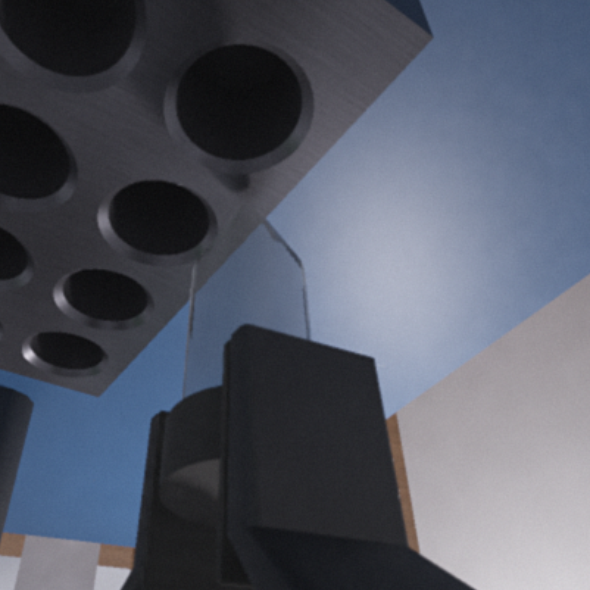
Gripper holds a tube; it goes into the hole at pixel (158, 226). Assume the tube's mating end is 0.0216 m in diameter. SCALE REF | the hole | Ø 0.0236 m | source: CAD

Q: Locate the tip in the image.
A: [247, 214]

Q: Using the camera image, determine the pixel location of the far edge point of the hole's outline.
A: [158, 261]

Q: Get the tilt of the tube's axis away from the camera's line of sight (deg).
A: 39°

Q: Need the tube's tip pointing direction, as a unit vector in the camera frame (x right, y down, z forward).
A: [0.04, -0.78, 0.62]

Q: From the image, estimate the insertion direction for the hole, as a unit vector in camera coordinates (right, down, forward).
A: [0.04, -0.83, 0.56]

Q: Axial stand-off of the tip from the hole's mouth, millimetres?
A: 3.7 mm

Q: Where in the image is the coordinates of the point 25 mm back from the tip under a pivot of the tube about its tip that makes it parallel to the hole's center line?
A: [247, 308]

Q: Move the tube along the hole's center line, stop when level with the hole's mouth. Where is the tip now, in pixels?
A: [247, 203]

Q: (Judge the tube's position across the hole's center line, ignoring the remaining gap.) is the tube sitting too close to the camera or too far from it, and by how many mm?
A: too close to the camera, 9.1 mm

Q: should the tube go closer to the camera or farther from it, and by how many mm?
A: farther from the camera, 9.1 mm

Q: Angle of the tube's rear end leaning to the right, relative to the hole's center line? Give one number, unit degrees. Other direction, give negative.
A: 0

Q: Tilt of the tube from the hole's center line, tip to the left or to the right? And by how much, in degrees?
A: 0°

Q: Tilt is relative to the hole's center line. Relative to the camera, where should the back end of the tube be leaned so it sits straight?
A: Away from the camera

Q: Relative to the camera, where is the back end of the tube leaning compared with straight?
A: Toward the camera

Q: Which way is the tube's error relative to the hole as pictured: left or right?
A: Right

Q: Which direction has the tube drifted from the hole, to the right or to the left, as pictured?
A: It has drifted to the right.
